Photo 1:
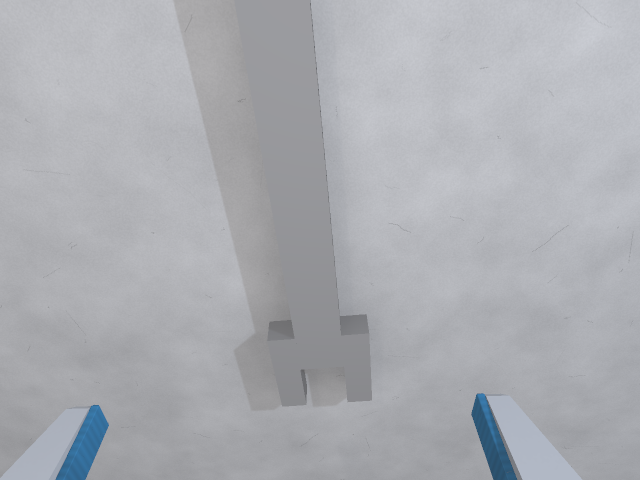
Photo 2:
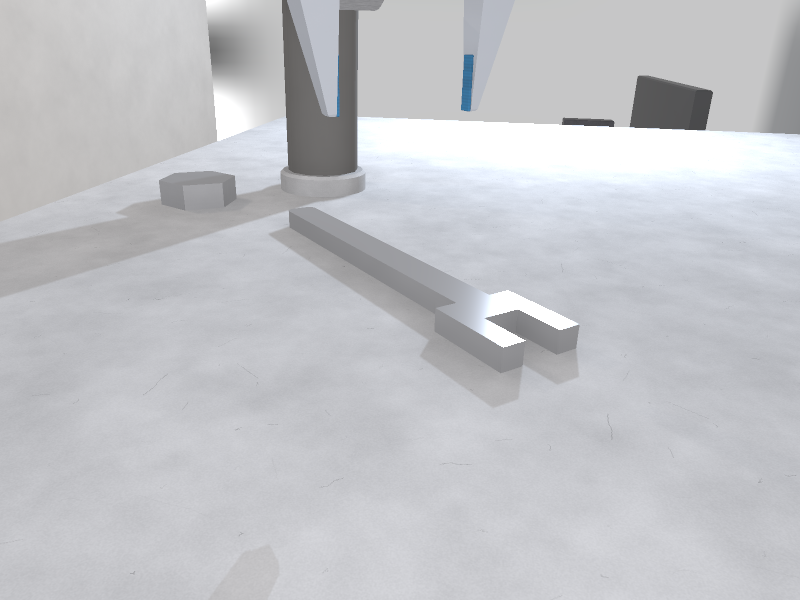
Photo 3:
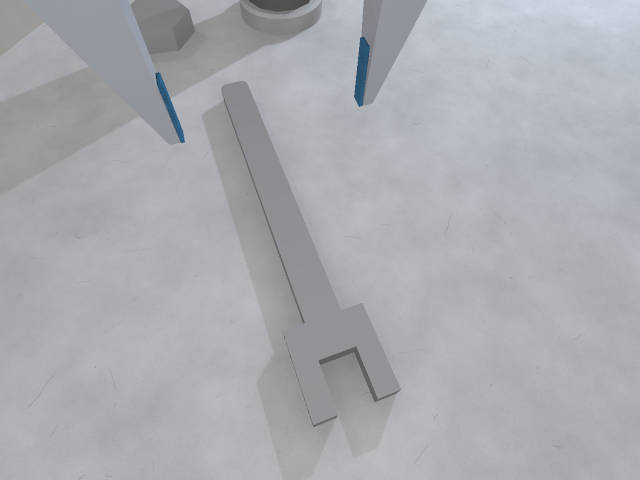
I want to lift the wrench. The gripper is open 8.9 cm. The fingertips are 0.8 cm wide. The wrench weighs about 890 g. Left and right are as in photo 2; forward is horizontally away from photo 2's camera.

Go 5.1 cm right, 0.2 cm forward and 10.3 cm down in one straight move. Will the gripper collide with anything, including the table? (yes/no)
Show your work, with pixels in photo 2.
Path of the gripper's tip: (404, 113) to (475, 273)
Height above the table: 10.9 cm to 0.6 cm
After 10.7 cm, a finger hits the wrench at (416, 274).
Answer: yes
